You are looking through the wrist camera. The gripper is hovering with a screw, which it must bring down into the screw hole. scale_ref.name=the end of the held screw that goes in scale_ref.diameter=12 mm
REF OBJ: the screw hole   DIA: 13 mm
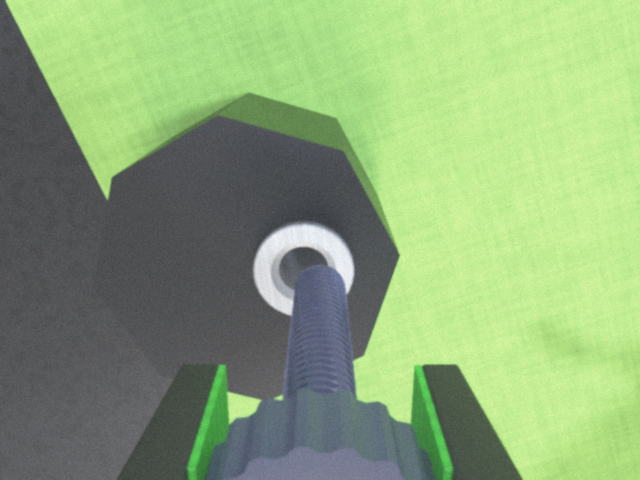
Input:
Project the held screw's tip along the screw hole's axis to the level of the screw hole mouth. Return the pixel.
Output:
(319, 261)
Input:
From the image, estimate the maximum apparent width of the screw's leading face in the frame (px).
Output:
50 px
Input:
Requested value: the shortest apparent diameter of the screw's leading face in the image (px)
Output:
45 px
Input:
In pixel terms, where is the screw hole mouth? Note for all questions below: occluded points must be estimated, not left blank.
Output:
(303, 272)
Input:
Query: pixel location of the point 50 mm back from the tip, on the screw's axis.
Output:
(319, 430)
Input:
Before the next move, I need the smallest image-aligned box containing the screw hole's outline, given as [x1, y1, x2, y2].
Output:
[278, 249, 328, 295]
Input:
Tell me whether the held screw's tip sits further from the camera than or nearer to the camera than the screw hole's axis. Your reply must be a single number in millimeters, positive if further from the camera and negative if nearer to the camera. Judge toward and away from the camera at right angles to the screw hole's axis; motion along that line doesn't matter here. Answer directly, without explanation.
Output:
-3.1
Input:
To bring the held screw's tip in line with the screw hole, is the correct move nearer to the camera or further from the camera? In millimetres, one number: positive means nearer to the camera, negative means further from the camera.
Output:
-3.1
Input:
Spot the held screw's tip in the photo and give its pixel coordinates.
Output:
(319, 287)
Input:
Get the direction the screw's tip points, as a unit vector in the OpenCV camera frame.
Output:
[0.00, -0.34, 0.94]
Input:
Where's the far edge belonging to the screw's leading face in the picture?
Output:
(318, 309)
